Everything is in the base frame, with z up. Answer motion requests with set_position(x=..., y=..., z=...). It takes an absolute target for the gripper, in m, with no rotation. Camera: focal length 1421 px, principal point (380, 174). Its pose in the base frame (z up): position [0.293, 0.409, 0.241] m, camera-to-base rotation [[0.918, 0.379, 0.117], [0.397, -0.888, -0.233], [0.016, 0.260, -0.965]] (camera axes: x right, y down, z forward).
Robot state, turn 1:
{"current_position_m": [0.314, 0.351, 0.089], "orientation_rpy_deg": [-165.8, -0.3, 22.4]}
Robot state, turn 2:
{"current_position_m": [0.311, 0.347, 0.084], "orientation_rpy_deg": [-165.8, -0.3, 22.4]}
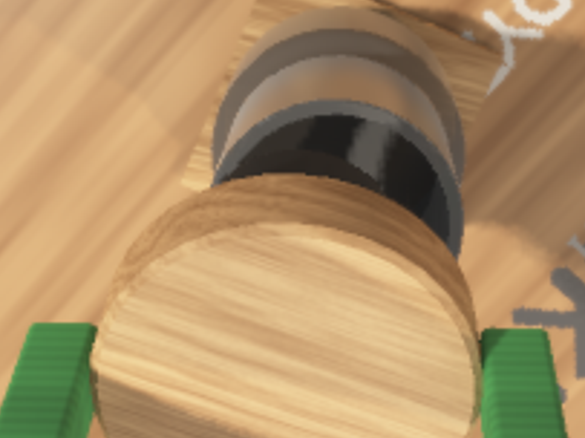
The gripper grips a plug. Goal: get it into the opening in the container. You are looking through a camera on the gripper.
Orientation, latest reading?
[-165.8, -0.3, 22.4]
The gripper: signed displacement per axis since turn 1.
[-0.003, -0.004, -0.005]
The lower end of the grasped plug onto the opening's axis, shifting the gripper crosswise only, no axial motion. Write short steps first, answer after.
Now at [0.311, 0.347, 0.084]
Move by [0.005, 0.000, 0.000]
x: 0.311 + 0.005 = 0.316
y: 0.347 + 0.000 = 0.347
z: 0.084 + 0.000 = 0.084
Answer: set_position(x=0.316, y=0.347, z=0.084)
